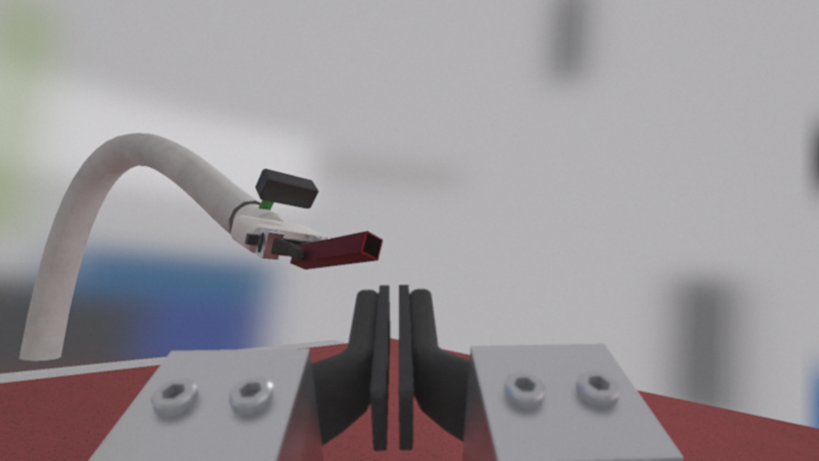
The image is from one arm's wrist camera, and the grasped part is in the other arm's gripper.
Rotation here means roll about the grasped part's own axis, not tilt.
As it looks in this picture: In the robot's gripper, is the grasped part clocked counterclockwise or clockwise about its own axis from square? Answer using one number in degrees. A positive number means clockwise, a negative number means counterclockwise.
16
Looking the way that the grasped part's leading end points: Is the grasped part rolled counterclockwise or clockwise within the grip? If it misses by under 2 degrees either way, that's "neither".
counterclockwise
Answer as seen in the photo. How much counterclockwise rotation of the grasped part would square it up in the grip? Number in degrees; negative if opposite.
16
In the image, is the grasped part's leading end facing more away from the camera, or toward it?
toward
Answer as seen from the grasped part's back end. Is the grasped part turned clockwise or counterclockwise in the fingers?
counterclockwise
